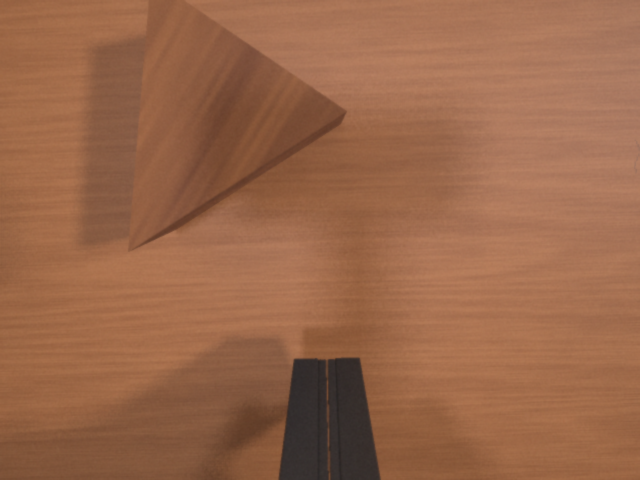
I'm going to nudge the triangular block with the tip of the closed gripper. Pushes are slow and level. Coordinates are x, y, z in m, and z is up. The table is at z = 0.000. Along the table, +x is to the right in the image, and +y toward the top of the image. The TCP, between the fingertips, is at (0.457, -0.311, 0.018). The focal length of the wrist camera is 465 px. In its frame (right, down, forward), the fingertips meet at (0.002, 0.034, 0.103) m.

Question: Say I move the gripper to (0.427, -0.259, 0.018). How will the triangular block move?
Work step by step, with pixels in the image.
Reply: The push goes from (327, 393) to (183, 158).
In the image, it goes mostly up.
The center of mass is at (224, 124). Projected to the push's height, it's at (220, 122).
The push's line passes left of the center of mass.
Pushing up, left of the center of mass, turns it clockwise.
Answer: It slides, and turns clockwise by about 40° (seen from above).

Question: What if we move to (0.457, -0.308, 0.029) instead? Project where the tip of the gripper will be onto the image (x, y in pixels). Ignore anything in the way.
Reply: (328, 405)
